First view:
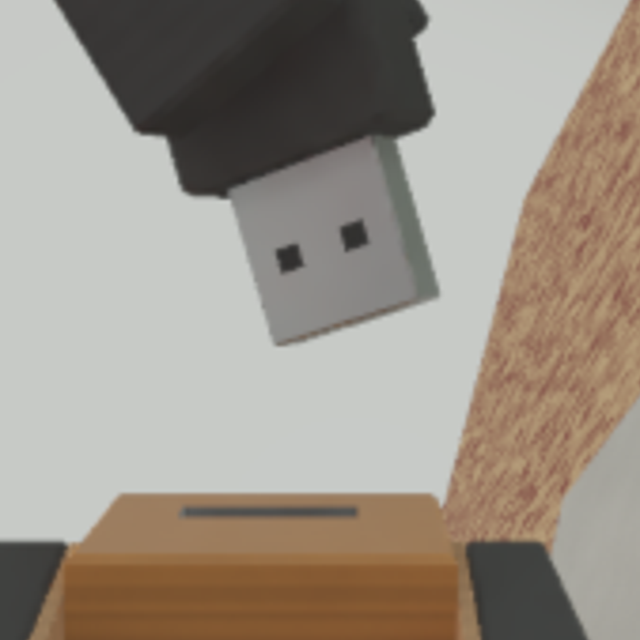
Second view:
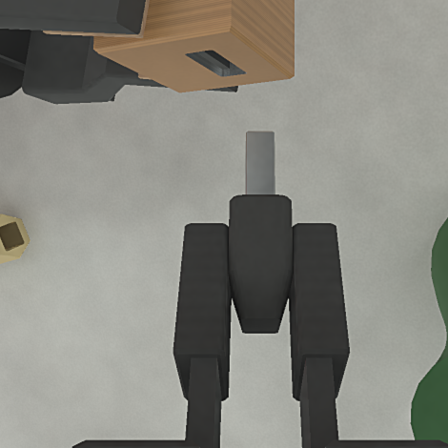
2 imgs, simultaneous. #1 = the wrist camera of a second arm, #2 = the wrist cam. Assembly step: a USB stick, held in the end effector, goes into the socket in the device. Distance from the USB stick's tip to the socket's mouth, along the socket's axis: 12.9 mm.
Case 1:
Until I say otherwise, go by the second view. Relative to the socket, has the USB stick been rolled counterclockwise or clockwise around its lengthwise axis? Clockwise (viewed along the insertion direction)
Clockwise
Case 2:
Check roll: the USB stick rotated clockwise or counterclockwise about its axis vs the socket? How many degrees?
Clockwise, 24°
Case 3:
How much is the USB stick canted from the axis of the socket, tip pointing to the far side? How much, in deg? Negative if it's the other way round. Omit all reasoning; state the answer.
18
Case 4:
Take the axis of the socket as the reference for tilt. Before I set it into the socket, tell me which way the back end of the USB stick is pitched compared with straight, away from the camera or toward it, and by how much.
Toward the camera by 18°
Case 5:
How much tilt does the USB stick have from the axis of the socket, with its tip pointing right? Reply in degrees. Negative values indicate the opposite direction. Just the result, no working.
0
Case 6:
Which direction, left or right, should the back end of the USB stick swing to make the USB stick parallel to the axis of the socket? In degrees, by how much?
0°
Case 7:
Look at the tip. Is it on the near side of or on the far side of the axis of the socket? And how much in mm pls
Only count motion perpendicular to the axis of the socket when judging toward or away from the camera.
Far side, 3.5 mm
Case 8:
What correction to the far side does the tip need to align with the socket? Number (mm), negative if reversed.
-3.5
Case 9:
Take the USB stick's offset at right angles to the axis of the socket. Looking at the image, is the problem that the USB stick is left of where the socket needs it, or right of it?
It's right of it.
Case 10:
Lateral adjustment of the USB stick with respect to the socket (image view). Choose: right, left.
Left
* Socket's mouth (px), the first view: (268, 511)
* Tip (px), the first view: (357, 323)
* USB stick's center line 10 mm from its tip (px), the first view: (318, 188)
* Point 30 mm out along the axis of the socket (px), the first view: (264, 72)
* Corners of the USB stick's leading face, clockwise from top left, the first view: (272, 348), (419, 300), (443, 297), (299, 344)
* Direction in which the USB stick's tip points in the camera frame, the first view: [0.28, 0.96, 0.06]
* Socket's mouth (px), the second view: (217, 64)
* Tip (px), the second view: (259, 149)
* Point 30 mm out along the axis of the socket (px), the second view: (215, 252)
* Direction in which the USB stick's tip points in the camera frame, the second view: [0.00, -0.93, 0.37]
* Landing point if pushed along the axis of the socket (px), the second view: (260, 71)
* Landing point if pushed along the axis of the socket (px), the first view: (357, 500)
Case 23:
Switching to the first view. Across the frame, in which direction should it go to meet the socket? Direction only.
left
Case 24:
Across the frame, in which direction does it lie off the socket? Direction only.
right
